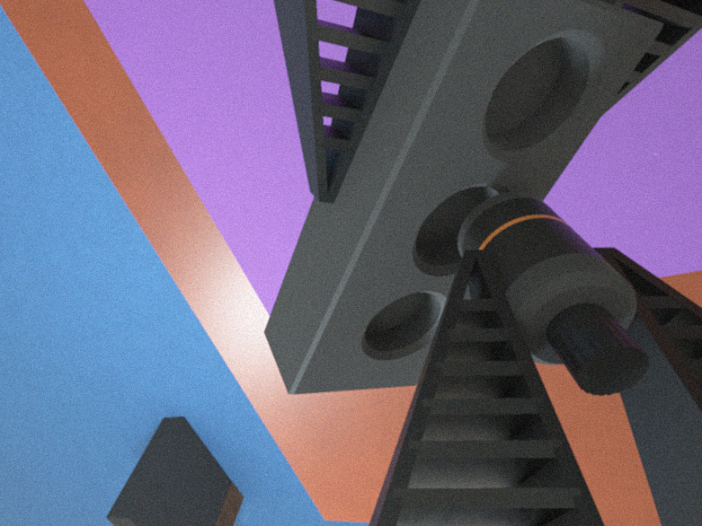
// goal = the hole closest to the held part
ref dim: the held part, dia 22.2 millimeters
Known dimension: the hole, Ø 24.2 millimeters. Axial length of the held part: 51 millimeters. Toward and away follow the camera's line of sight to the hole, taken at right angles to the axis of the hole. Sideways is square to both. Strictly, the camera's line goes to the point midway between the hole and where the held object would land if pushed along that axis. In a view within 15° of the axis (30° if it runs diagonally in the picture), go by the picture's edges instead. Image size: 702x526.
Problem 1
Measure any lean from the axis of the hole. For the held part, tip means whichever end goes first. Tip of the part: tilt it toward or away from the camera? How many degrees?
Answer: Toward, 19.8°
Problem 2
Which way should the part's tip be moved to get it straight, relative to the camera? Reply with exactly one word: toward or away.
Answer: toward
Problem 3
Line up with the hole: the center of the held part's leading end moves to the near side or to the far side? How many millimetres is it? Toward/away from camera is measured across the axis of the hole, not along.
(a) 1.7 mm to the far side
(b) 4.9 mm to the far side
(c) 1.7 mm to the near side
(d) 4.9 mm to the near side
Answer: d
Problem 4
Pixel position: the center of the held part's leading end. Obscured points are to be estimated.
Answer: (501, 230)
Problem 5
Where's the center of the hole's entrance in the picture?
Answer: (463, 232)
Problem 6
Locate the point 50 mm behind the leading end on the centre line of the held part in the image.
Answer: (608, 367)
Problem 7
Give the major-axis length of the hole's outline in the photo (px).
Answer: 103 px
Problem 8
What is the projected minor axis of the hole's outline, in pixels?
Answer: 60 px
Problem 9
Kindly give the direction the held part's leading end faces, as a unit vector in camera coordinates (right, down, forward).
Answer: [0.02, -0.56, 0.83]
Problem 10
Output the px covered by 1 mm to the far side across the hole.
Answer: 2.5
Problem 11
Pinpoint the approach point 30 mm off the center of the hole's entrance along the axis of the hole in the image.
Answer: (543, 315)
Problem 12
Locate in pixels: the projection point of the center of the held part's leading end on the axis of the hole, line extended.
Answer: (471, 240)
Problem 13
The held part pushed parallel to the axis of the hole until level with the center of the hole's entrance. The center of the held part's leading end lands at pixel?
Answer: (493, 222)
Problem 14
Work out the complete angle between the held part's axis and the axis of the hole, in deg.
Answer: 20.4°
